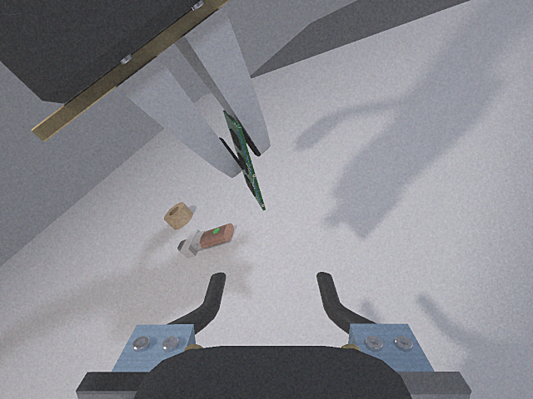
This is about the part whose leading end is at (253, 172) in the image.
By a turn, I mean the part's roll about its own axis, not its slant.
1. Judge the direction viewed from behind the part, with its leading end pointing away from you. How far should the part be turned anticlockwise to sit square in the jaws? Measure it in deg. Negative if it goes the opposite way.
-18
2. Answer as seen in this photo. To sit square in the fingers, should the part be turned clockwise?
no
